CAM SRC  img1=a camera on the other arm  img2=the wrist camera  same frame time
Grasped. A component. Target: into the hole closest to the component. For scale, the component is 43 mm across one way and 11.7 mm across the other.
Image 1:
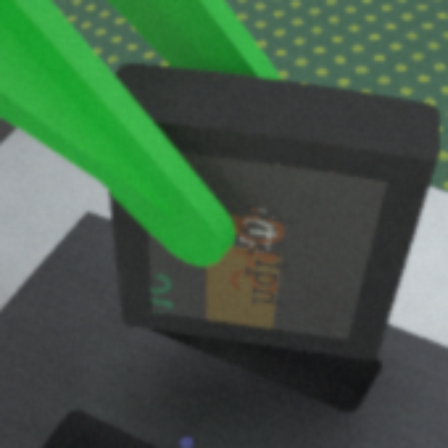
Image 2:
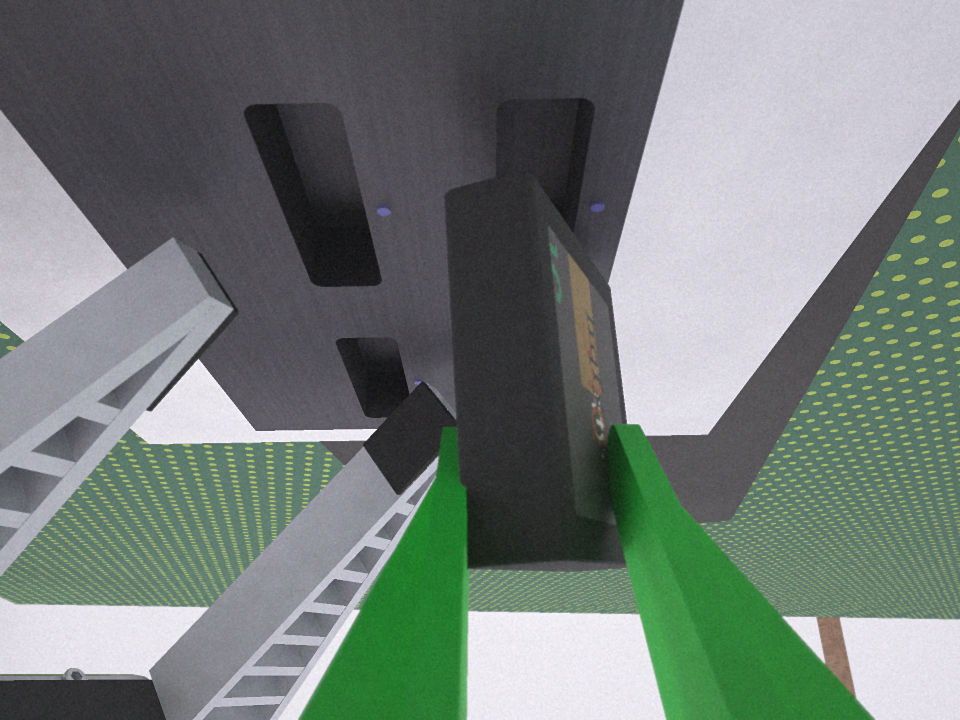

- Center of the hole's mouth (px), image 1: (257, 341)
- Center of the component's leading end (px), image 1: (253, 315)
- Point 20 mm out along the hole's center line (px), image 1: (245, 264)
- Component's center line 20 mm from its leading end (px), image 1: (260, 234)
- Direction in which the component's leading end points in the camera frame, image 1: [-0.11, 0.50, 0.86]
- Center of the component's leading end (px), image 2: (539, 248)
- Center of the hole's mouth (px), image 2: (536, 206)
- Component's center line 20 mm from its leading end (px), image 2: (551, 379)
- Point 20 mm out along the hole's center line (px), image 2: (543, 324)
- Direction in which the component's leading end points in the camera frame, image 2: [-0.06, -0.95, 0.30]
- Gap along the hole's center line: 7.4 mm
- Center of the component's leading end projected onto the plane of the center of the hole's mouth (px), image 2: (536, 206)
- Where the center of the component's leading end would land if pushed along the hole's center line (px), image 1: (257, 341)

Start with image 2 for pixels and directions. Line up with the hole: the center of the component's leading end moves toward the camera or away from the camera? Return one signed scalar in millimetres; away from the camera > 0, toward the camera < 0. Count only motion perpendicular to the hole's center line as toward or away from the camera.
0.0

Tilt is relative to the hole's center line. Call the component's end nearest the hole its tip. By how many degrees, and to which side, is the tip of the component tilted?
2° to the left

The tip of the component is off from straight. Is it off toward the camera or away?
toward

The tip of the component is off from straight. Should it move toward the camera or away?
away

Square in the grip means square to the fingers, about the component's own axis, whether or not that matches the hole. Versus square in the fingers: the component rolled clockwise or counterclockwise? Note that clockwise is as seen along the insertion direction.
Counterclockwise

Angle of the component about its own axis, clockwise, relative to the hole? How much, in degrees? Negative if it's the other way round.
-22

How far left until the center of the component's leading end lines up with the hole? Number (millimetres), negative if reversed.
0.0

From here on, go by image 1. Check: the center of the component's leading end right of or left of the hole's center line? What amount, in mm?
0.0 mm
